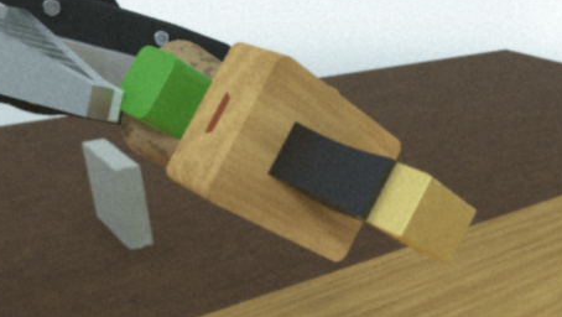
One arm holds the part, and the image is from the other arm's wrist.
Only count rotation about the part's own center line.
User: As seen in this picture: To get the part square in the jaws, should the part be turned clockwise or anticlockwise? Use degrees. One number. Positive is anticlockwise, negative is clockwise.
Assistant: 17
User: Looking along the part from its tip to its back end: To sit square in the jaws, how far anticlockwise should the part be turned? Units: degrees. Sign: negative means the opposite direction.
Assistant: 17
